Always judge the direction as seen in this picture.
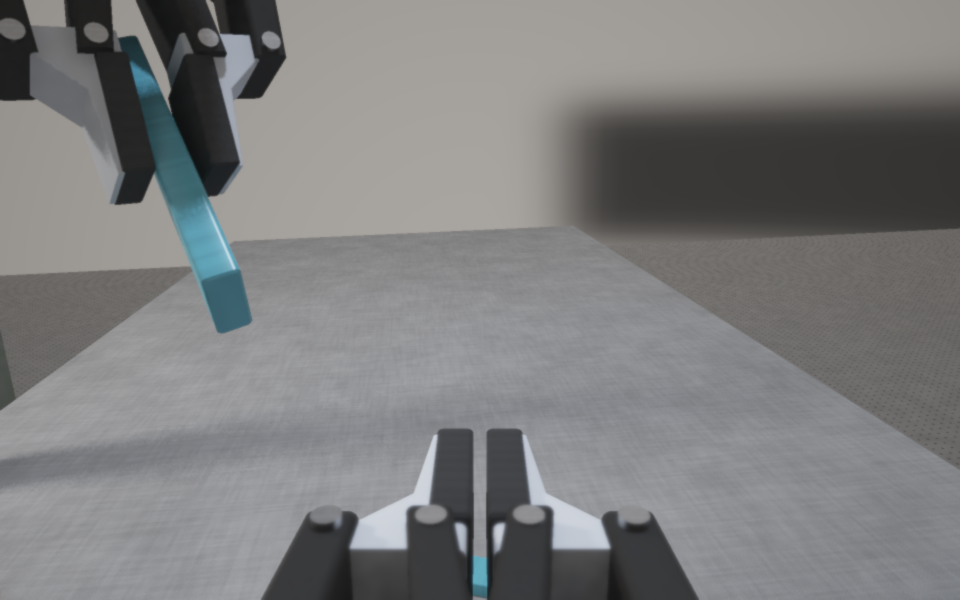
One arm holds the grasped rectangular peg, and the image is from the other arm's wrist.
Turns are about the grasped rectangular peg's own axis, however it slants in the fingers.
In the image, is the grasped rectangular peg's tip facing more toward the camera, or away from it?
toward
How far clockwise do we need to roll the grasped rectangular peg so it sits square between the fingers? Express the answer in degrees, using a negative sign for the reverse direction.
15
